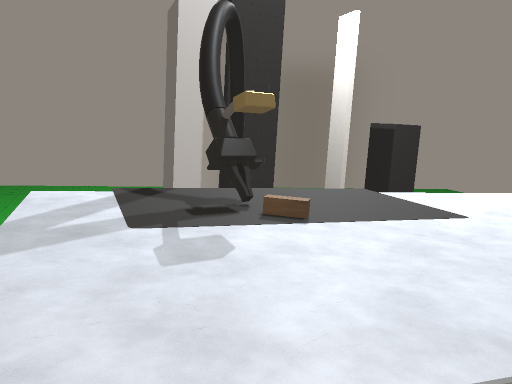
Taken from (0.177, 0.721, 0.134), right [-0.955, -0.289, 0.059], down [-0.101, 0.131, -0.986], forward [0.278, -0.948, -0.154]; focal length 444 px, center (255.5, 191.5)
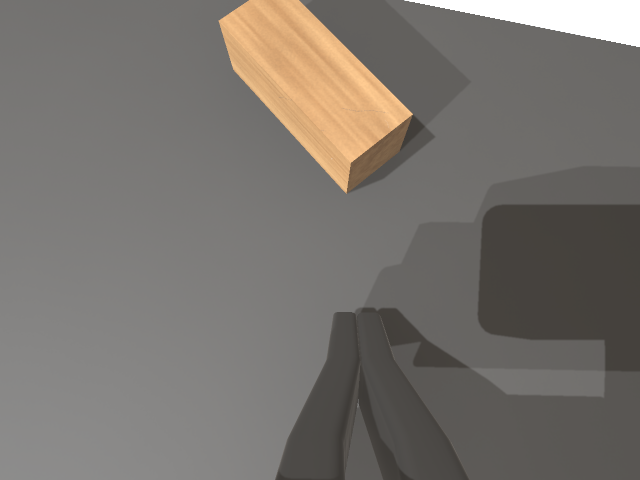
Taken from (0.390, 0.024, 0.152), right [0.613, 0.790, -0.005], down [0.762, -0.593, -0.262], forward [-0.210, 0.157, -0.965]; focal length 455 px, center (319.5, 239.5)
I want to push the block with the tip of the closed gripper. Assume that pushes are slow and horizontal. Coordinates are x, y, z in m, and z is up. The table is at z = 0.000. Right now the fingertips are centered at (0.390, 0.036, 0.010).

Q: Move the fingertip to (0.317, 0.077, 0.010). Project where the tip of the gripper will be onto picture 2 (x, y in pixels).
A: (313, 97)

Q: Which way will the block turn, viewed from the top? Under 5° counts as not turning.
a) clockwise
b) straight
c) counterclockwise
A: c

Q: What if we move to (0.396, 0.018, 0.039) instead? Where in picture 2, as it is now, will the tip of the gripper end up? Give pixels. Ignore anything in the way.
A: (317, 400)
